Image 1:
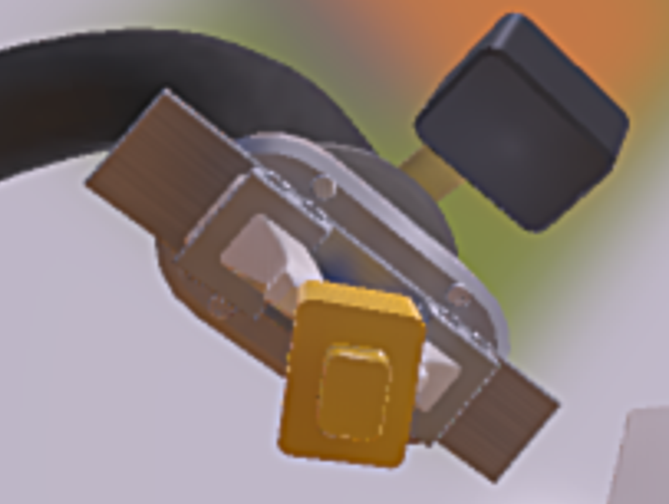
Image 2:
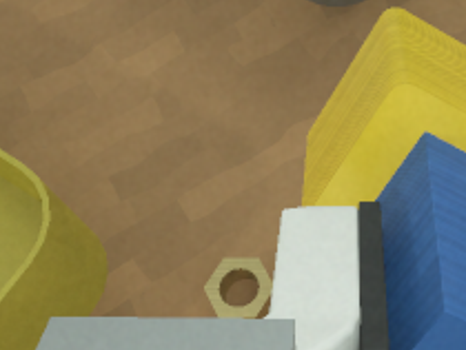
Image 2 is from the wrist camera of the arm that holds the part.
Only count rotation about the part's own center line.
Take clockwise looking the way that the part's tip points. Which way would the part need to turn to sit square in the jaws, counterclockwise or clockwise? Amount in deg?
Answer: 30 deg counterclockwise
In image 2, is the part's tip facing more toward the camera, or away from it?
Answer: away
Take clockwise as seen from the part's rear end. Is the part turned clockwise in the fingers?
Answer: yes
